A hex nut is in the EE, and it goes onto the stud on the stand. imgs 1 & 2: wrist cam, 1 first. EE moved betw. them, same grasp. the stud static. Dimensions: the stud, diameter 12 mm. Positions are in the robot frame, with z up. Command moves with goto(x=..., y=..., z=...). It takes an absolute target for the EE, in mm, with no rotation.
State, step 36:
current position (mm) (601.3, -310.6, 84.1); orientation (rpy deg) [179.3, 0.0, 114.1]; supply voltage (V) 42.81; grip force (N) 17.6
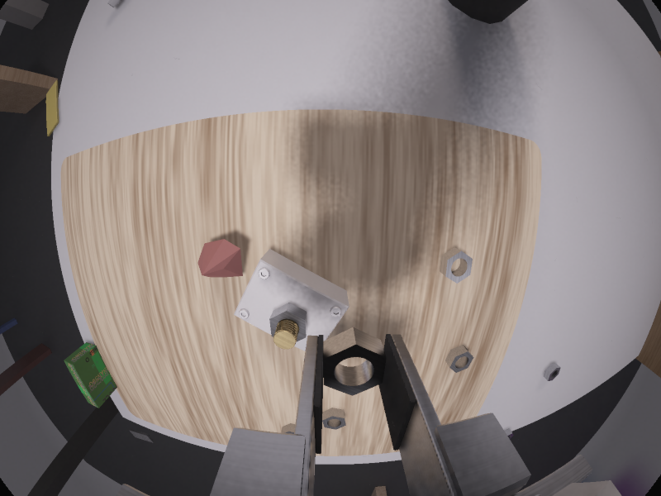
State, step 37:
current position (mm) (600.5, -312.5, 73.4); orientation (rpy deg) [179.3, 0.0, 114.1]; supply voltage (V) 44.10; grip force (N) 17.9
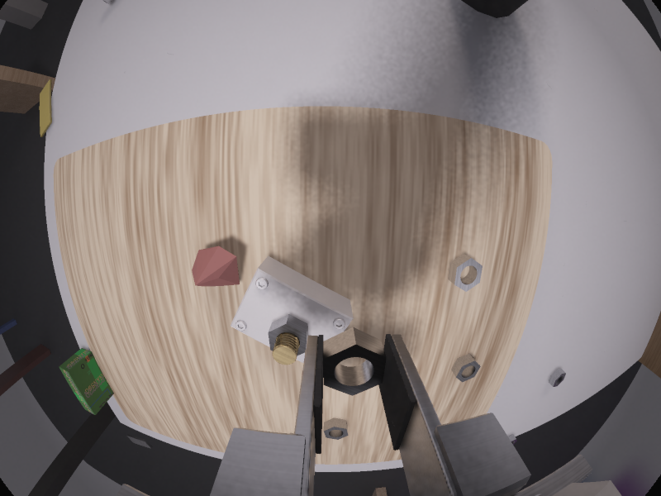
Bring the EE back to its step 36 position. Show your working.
Now at (600.5, -312.5, 73.4)
Move by (0.8, 1.9, 10.7)
x: 600.5 + 0.8 = 601.3
y: -312.5 + 1.9 = -310.6
z: 73.4 + 10.7 = 84.1
So: goto(x=601.3, y=-310.6, z=84.1)

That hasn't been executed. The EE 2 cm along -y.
goto(x=600.5, y=-332.5, z=73.4)

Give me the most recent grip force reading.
17.9 N
